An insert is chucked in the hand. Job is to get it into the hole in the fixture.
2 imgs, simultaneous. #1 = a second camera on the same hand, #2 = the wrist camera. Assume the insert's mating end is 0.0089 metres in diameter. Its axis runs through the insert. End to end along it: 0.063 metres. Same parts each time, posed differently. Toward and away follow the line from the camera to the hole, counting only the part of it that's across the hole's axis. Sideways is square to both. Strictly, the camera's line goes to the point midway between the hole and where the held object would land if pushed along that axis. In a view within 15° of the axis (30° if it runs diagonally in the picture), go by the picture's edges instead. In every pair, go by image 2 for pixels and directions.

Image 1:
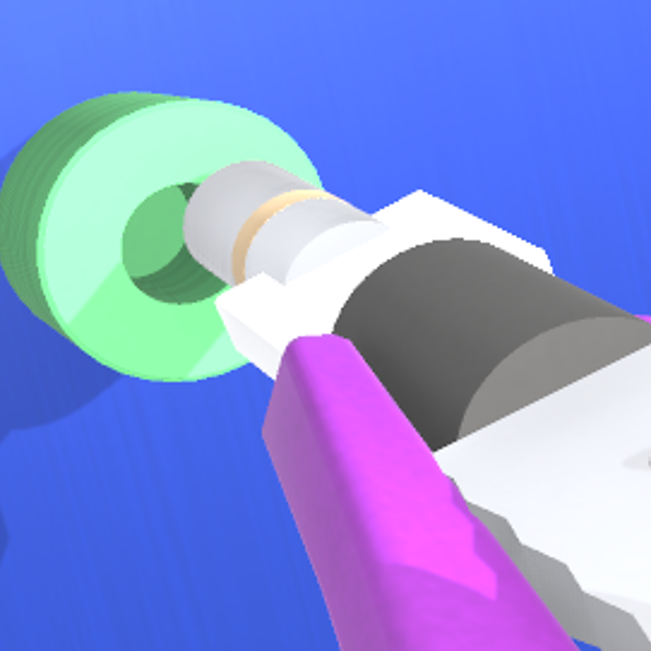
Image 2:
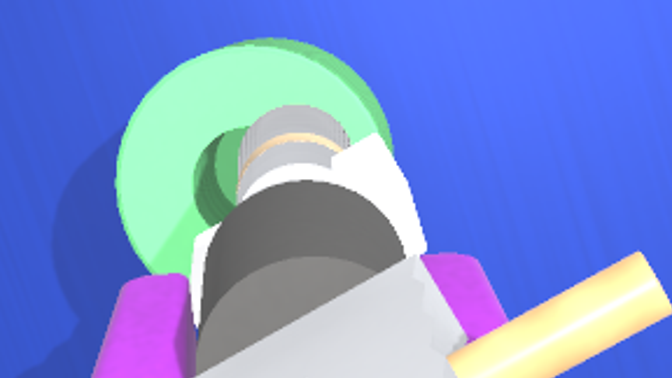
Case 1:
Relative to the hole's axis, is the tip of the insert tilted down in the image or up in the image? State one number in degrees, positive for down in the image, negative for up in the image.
-9.3
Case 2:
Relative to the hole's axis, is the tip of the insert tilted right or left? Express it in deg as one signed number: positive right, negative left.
-5.9
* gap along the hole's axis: 1 mm

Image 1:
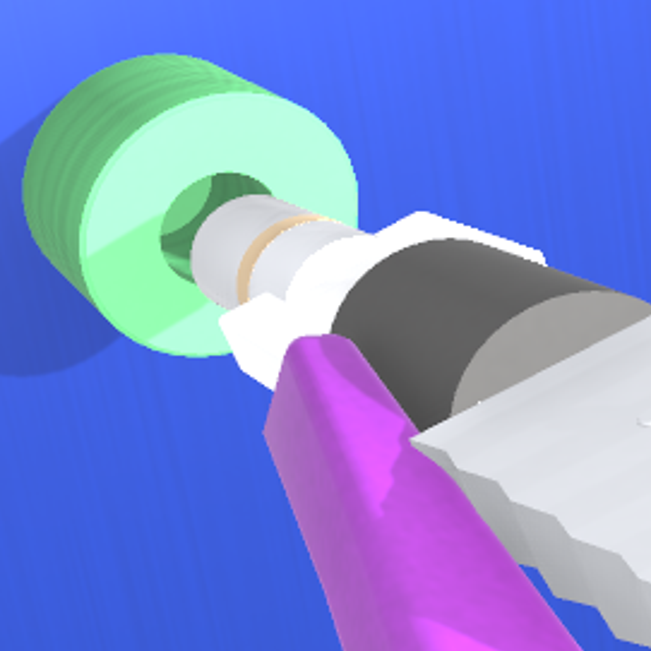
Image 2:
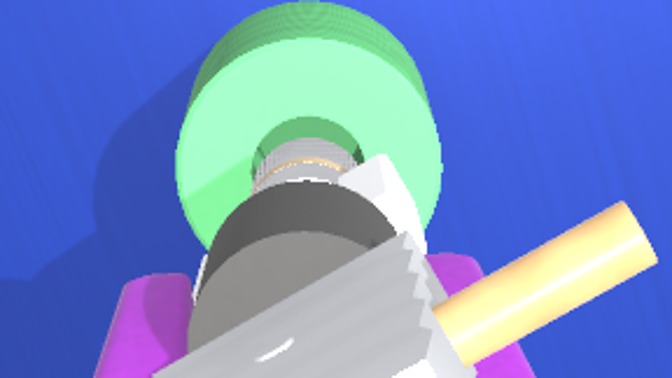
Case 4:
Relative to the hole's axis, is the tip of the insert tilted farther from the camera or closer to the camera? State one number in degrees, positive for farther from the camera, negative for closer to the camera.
5.5
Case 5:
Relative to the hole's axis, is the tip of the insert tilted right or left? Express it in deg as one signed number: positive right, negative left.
0.3
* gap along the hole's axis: 5 mm

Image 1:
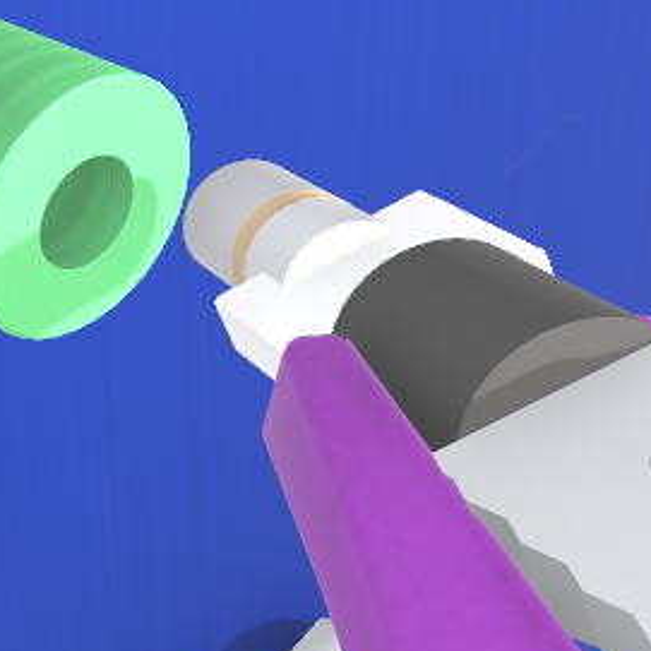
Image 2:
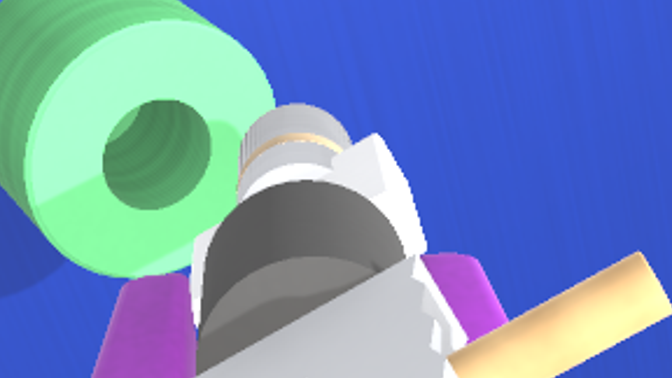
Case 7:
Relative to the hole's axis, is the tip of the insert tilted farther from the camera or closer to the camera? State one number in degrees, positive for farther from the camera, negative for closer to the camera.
24.5
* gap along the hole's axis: 7 mm
